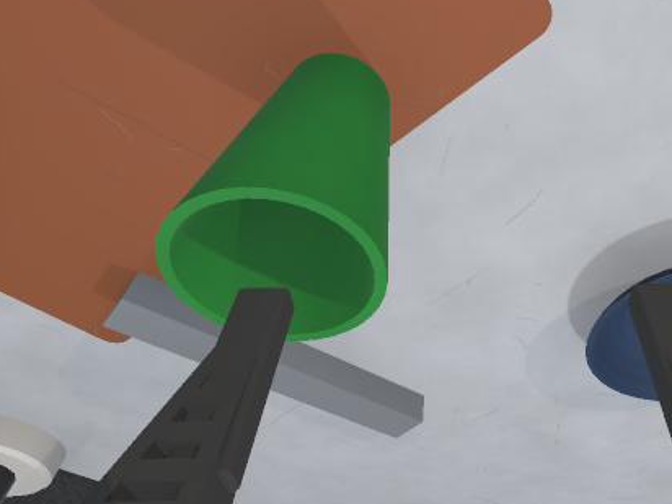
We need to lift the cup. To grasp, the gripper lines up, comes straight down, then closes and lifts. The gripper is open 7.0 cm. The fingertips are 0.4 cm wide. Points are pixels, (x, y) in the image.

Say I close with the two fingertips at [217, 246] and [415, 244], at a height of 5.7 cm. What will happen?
It slips out as the fingers close.
